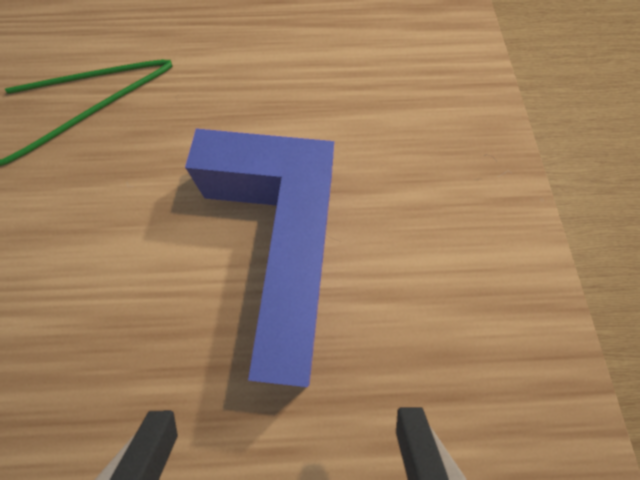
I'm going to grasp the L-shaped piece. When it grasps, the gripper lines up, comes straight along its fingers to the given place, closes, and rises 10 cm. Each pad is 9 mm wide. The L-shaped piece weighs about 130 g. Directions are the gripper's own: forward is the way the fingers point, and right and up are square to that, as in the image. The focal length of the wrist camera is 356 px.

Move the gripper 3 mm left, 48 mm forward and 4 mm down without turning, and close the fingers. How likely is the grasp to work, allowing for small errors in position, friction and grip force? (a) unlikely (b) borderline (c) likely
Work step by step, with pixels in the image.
Open fingertips: (209, 342) and (364, 340)
Their height above the table: 24 mm
Way in: clear.
The fingers overlap it by 17 mm from their tips.
Width at the pads: 26 mm
Once gripped, the pads press on it about 5° from head-on.
Weight: about 130 g
Center of mass: (281, 229)
The pads can hold that.
Answer: c
